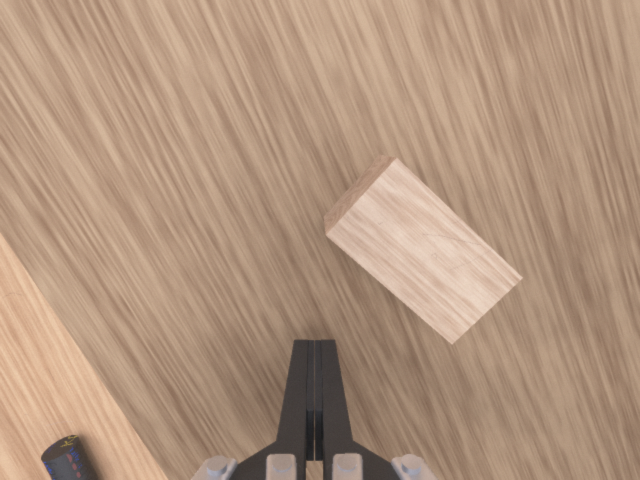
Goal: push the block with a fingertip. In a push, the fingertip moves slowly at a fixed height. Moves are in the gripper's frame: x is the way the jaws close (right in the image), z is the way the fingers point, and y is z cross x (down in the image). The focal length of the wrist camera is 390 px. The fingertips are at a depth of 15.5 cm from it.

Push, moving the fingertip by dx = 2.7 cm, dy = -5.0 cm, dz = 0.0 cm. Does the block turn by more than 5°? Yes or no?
Yes

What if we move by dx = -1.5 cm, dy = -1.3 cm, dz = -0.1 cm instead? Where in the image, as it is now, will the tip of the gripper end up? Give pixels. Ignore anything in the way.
(275, 332)

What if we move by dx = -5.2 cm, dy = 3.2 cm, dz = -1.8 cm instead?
(175, 463)

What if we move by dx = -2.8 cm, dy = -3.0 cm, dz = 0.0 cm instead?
(241, 290)
